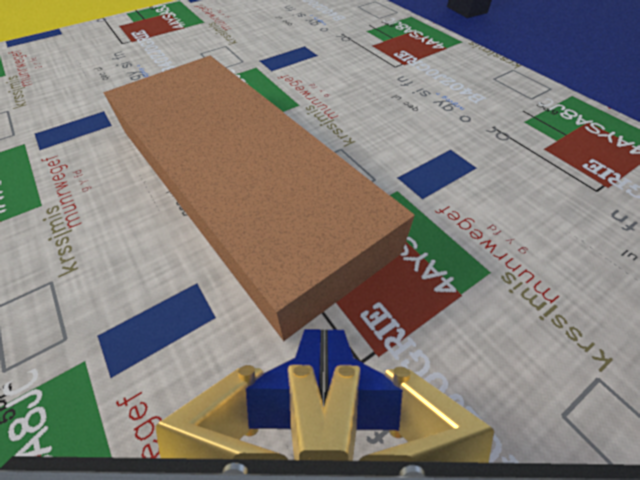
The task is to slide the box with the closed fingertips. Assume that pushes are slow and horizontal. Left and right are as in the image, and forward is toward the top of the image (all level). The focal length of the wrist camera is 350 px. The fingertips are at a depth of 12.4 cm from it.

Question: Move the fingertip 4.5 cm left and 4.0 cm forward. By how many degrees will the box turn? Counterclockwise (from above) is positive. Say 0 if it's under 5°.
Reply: -13
